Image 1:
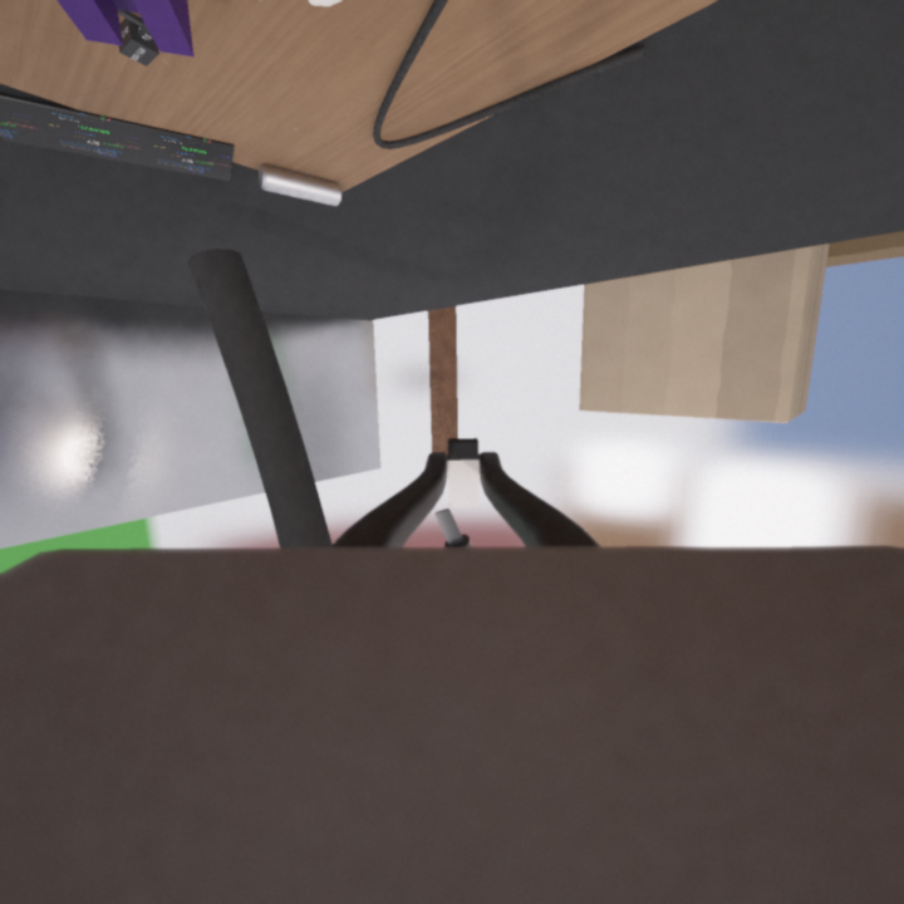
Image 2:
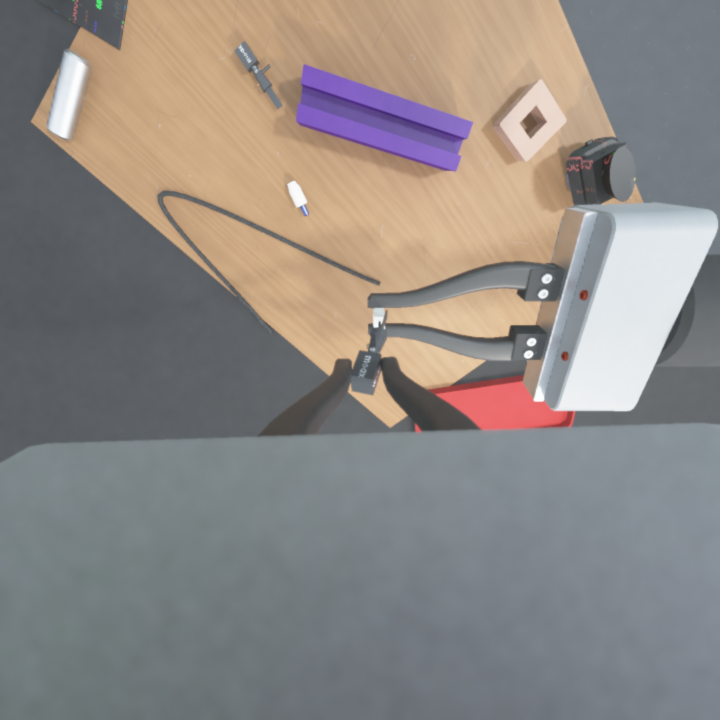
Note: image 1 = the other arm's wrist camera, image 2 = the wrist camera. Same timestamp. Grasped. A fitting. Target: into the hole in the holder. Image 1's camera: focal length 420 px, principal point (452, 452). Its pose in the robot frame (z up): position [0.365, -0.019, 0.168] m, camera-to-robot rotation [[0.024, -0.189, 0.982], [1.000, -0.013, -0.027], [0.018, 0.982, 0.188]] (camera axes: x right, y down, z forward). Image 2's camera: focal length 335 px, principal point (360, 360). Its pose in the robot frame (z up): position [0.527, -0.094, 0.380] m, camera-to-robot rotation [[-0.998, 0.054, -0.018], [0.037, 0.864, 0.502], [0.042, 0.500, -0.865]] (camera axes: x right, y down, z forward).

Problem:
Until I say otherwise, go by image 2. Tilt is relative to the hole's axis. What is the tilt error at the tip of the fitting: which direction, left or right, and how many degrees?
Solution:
Right, 17°

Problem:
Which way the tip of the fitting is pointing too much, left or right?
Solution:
It points too much to the right.

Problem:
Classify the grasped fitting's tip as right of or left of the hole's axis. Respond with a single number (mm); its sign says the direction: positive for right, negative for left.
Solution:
5

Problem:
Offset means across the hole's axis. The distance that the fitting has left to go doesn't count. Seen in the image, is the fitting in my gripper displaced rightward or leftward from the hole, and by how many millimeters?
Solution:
Rightward, 5 mm

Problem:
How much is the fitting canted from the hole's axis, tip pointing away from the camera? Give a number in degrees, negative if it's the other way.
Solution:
-17

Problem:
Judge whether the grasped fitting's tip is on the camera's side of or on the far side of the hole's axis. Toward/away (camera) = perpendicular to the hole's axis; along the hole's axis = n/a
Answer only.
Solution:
Camera's side

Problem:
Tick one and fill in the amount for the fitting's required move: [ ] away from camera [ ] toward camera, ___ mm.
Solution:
Away from camera, 7 mm
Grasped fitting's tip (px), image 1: (442, 510)
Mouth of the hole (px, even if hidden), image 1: (463, 503)
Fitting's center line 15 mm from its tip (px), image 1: (455, 540)
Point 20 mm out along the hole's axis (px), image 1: (464, 553)
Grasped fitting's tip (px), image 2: (386, 313)
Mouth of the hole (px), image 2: (379, 326)
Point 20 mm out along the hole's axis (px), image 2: (380, 343)
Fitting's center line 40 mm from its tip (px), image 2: (367, 370)
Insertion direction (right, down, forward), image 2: [0.02, -0.50, 0.87]
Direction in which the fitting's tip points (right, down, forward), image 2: [0.27, -0.73, 0.62]
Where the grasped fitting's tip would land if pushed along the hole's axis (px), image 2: (386, 312)
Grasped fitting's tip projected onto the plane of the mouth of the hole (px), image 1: (441, 507)
